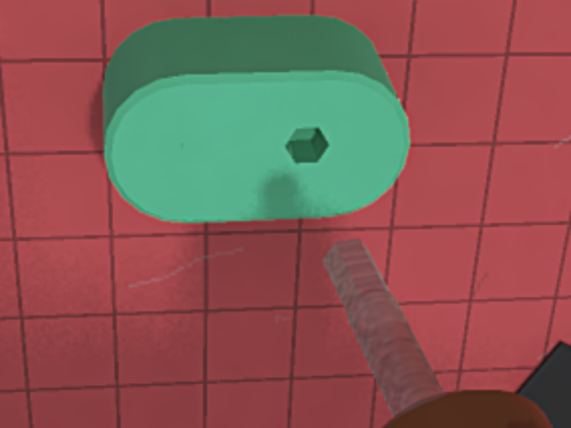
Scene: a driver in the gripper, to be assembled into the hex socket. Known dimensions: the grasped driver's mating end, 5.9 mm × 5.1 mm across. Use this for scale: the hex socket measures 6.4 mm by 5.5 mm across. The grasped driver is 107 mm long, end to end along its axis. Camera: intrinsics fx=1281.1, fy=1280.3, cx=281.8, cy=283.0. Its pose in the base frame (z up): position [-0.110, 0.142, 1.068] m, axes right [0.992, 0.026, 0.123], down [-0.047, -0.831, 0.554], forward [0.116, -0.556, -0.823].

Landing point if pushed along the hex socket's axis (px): (306, 127)

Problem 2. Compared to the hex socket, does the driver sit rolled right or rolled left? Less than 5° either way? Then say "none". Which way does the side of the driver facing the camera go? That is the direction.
none
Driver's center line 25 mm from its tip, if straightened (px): (385, 387)
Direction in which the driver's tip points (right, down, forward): [-0.27, -0.63, 0.73]
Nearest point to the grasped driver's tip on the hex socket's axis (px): (345, 275)
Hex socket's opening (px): (307, 145)

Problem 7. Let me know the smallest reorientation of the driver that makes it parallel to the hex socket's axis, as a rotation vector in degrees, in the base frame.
[-7, -9, 0]

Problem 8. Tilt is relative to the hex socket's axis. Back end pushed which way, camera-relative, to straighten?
Toward the camera.

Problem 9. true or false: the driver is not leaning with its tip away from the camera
true
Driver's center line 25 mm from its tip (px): (418, 404)
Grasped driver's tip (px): (345, 254)

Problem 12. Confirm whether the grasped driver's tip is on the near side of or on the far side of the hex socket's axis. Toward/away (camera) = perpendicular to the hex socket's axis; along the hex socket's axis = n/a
Near side

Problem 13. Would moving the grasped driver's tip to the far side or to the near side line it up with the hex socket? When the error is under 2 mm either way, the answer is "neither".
Far side

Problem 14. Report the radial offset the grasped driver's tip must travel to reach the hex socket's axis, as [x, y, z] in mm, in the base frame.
[0.2, -2.9, 0.0]

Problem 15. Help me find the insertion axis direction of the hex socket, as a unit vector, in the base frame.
[0.00, 0.00, -1.00]

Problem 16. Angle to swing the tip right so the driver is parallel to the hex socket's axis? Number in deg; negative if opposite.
6

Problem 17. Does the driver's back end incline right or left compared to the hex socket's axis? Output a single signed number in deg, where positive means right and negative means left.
6
